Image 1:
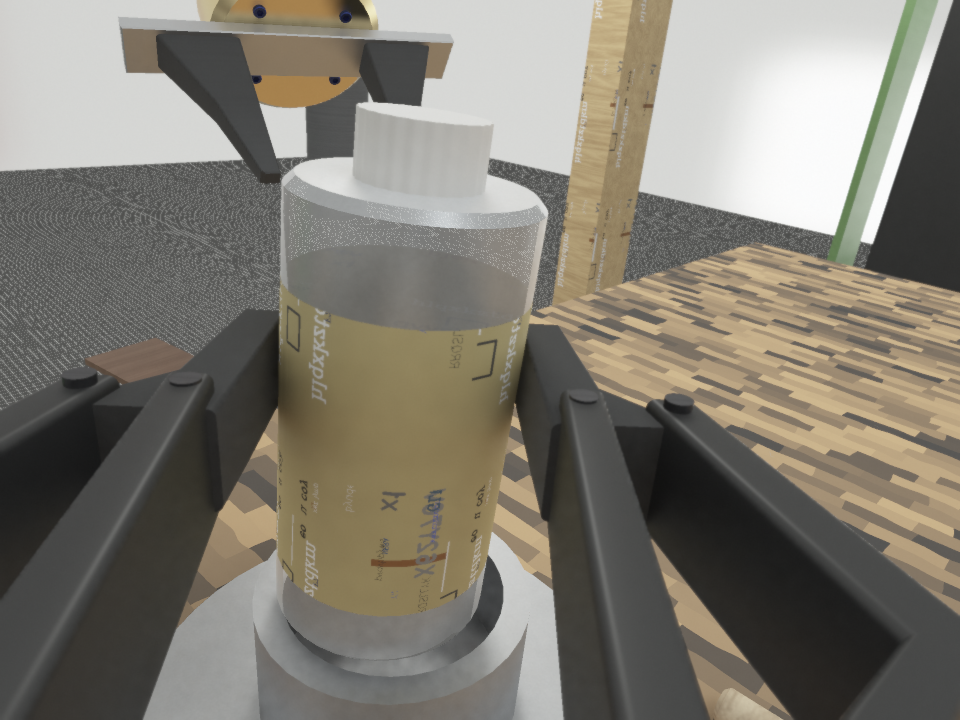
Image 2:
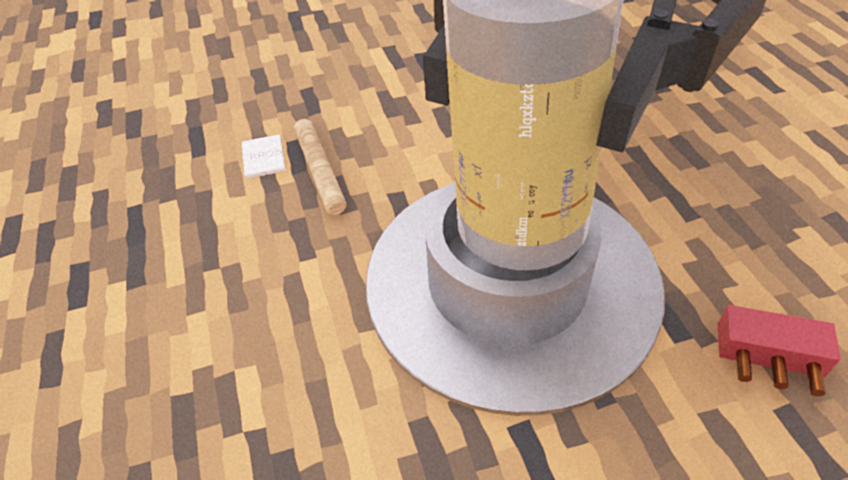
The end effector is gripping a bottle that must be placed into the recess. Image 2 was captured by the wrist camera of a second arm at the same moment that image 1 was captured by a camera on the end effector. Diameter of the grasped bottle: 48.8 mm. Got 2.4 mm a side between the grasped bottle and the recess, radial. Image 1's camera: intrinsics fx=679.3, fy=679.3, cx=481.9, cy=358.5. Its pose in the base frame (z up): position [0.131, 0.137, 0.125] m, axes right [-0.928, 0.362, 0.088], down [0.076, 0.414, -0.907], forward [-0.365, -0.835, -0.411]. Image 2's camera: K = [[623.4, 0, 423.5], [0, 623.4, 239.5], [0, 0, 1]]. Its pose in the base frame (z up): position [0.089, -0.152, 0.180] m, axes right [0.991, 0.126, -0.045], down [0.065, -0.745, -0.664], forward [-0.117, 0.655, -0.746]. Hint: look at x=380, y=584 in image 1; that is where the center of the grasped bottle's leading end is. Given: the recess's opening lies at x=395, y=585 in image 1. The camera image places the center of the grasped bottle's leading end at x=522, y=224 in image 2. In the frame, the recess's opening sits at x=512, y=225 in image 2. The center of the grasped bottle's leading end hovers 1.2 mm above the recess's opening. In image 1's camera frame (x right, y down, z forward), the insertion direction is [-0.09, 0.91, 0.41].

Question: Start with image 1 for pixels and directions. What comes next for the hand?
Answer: Tilt the bottle's rear end 3 deg left, pivoting on its bottom. Shift the bottle 3.7 mm right. Then slide it straight in.
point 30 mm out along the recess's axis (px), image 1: x=400, y=483
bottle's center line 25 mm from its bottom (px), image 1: x=388, y=500
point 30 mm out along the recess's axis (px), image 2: x=517, y=167
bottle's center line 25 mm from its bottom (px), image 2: x=524, y=174
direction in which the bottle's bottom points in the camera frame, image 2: [0.09, 0.68, 0.73]
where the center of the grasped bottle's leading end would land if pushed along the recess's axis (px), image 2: x=522, y=226
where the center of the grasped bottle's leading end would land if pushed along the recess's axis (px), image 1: x=380, y=587
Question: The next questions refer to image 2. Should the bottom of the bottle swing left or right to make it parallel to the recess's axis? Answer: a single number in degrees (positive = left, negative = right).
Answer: 3
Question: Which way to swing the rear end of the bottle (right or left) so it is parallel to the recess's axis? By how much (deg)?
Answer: 3 deg right
